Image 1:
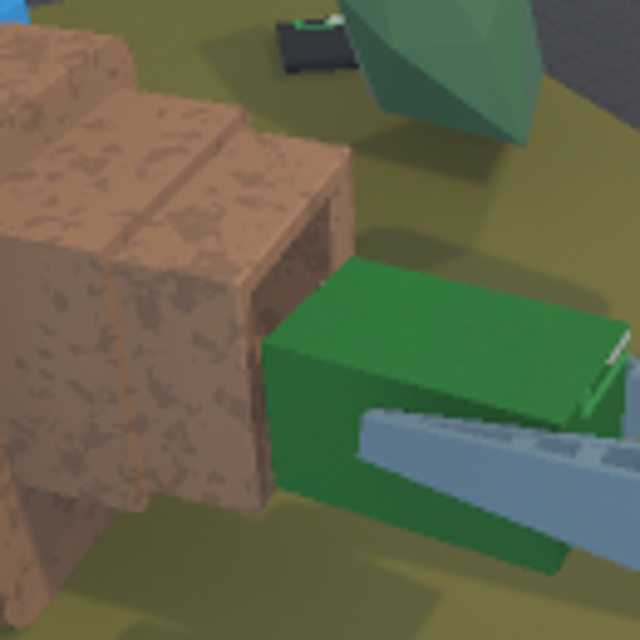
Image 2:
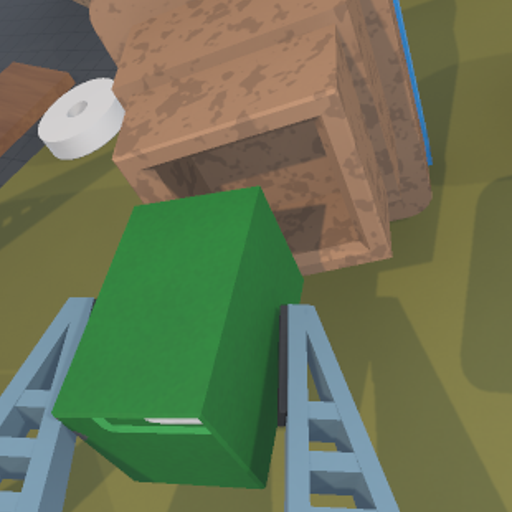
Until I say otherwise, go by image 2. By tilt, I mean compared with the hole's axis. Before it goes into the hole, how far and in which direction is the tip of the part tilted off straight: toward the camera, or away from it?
2° toward the camera

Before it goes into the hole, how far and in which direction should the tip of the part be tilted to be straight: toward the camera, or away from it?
2° away from the camera

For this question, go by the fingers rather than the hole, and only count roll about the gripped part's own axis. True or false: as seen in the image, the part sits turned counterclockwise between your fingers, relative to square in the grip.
True

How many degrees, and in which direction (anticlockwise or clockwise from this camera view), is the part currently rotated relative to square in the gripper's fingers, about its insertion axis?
22°, anticlockwise

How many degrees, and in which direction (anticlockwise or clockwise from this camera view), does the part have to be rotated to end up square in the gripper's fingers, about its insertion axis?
22°, clockwise

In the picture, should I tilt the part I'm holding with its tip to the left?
Yes

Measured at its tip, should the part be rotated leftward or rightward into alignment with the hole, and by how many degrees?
Leftward, 7°

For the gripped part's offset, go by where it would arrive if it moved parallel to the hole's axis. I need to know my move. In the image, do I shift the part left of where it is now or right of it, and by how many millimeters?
Right of it, 5.1 mm

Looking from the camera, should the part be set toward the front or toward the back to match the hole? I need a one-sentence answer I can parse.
It should be set toward the front.

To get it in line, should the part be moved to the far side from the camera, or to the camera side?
To the camera side, 3.6 mm.

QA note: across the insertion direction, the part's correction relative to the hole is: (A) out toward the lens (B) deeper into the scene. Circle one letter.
A
